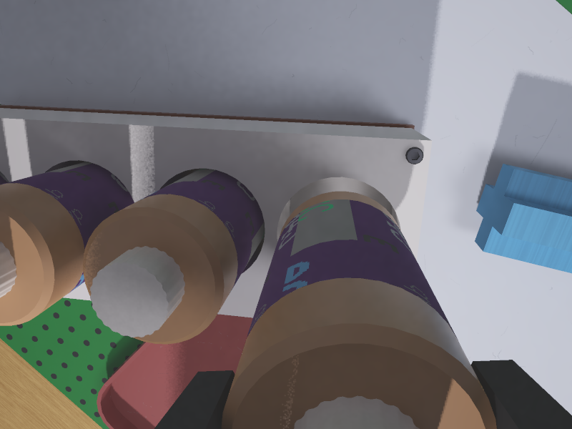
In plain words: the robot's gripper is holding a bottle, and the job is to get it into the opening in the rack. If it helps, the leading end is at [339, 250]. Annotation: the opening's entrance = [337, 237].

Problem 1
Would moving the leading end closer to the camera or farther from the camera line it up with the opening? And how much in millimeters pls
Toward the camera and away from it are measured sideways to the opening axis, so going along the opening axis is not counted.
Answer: 1 mm farther

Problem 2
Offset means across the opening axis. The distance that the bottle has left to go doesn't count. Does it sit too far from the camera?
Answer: No.

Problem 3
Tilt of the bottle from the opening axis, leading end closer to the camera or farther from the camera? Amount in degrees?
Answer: 0°

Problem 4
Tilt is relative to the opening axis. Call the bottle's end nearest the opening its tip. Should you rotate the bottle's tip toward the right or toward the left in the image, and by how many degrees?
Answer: Toward the right, 3°

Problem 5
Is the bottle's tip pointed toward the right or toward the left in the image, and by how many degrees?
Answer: Toward the left, 3°

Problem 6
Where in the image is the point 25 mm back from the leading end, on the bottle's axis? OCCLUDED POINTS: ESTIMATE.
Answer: [342, 280]

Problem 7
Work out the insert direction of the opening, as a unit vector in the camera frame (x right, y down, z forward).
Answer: [0.14, -0.27, 0.95]

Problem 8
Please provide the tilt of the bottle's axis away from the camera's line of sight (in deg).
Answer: 21

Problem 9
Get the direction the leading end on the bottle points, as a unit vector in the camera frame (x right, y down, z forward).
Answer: [0.09, -0.27, 0.96]

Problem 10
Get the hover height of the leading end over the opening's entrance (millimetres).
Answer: 16

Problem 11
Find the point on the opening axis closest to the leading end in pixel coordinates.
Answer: [336, 252]

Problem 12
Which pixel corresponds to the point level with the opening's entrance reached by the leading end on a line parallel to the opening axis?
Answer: [340, 235]

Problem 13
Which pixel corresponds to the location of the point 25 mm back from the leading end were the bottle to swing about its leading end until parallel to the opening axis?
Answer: [337, 279]
